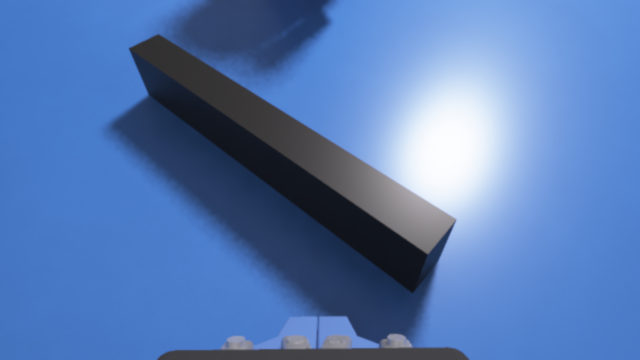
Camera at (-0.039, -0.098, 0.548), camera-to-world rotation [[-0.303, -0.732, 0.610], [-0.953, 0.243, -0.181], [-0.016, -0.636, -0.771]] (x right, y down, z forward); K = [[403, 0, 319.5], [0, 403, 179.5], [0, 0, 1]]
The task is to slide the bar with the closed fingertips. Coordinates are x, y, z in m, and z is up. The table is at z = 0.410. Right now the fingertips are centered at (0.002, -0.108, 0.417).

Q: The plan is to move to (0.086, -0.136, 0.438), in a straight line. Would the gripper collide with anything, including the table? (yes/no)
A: yes

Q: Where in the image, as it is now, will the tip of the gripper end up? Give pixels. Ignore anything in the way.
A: (320, 108)

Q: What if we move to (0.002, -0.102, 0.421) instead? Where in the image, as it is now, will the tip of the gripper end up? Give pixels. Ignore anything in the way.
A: (301, 343)
